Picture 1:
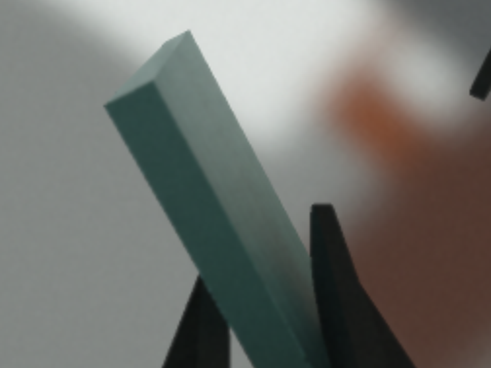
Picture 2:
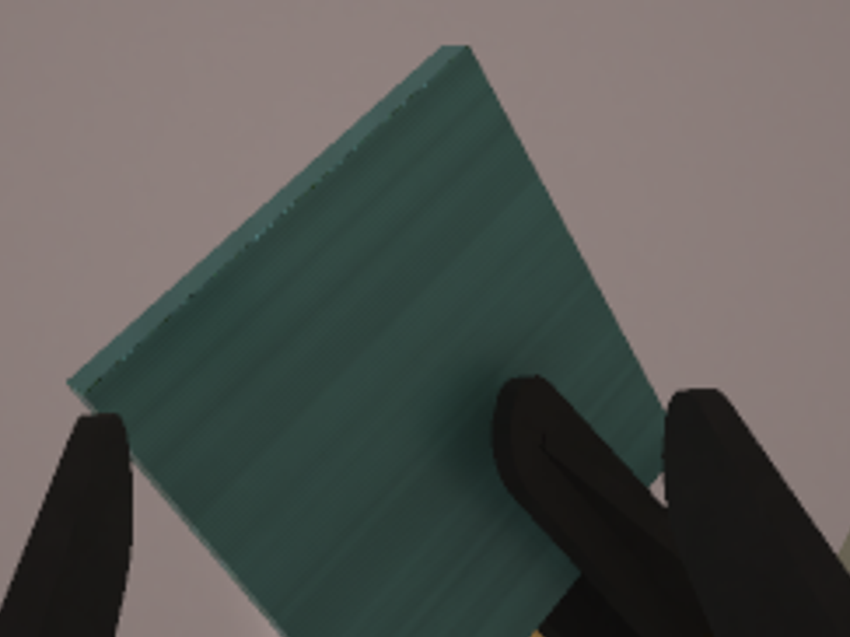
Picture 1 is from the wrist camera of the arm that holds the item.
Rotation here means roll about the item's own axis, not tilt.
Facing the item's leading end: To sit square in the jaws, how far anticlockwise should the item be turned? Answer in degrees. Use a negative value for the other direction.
+25
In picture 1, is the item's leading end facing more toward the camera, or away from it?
Away
